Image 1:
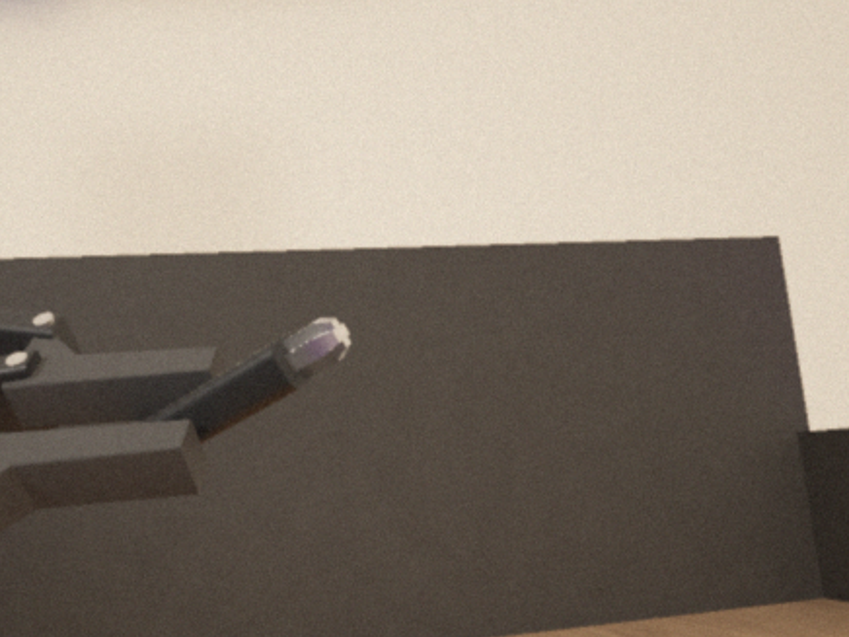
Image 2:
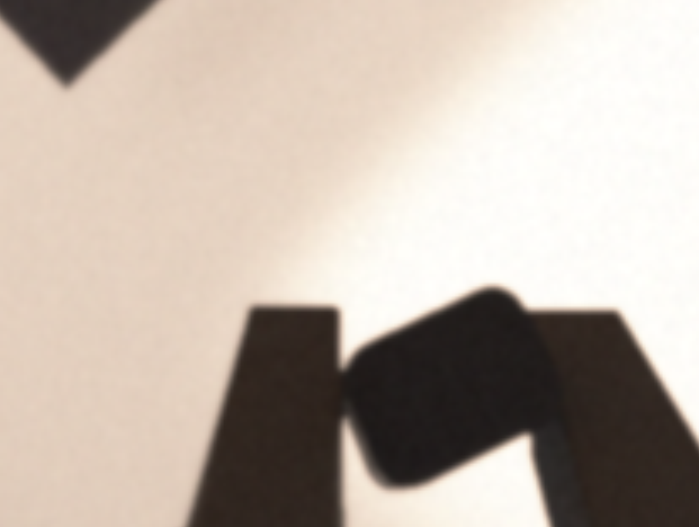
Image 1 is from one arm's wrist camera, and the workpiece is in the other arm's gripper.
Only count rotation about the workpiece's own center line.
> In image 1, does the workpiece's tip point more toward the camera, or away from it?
toward
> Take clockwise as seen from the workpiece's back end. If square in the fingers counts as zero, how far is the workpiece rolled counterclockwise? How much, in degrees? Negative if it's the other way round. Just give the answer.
+24
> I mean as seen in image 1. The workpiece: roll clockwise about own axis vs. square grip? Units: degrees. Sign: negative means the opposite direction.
+24
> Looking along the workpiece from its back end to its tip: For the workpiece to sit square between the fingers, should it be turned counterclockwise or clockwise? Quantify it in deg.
24° clockwise
